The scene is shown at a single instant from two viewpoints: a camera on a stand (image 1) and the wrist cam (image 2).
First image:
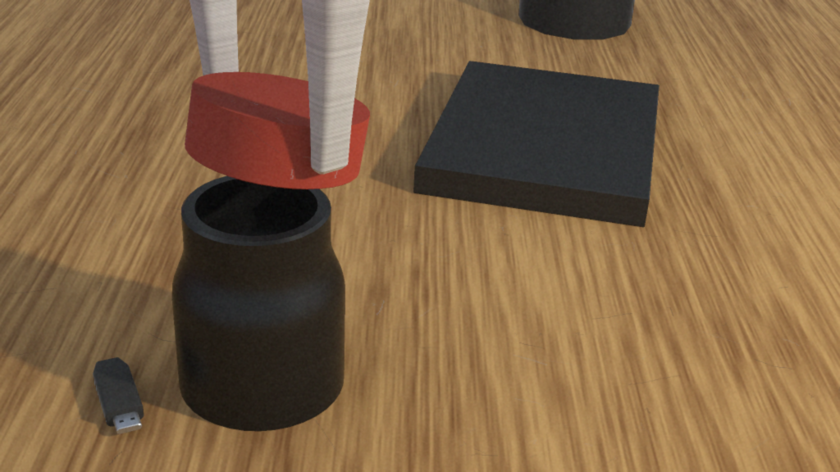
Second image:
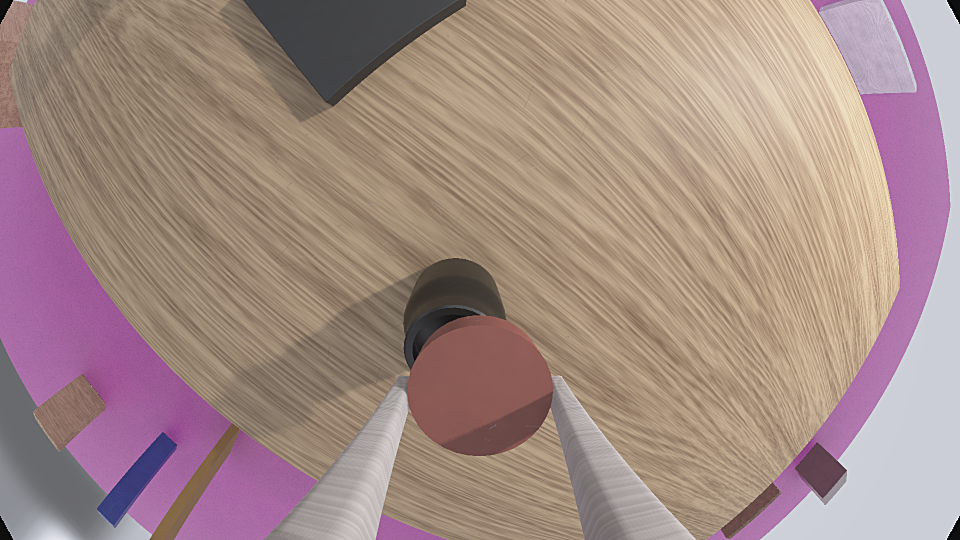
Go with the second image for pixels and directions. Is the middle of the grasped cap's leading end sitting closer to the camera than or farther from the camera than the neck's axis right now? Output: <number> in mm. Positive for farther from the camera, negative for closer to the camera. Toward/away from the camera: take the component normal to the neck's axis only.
0.1
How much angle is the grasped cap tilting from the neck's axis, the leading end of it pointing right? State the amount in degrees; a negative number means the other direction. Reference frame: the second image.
2
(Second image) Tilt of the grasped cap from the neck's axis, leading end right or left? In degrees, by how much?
Right, 2 deg
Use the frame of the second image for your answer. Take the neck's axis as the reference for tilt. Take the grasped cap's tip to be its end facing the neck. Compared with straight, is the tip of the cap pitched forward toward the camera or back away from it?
The tip is pitched back away from the camera.
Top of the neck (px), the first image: [256, 204]
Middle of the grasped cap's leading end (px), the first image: [273, 157]
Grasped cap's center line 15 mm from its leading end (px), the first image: [280, 110]
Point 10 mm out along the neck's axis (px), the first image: [255, 177]
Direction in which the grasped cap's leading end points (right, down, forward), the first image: [-0.19, 0.91, 0.36]
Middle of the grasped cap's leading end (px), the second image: [479, 377]
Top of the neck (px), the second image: [453, 352]
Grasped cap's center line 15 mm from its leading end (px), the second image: [480, 392]
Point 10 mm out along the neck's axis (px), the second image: [453, 363]
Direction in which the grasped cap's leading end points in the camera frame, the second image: [-0.02, -0.05, 1.00]
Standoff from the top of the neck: 21.8 mm
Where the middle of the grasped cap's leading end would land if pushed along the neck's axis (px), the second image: [476, 352]
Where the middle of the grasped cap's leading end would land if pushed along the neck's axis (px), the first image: [274, 218]
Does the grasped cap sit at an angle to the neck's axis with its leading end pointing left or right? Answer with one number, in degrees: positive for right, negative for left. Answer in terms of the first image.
-10
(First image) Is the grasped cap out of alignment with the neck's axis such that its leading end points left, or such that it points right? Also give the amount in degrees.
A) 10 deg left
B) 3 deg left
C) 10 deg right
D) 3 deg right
A
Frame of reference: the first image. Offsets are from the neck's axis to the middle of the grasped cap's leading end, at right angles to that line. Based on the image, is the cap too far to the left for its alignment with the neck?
No
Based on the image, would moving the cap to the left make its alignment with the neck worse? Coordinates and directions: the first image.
No
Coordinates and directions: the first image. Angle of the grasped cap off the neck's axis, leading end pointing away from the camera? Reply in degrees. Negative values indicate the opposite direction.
-8
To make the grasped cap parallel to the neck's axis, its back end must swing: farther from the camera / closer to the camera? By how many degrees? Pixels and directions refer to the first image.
Closer, 8 deg
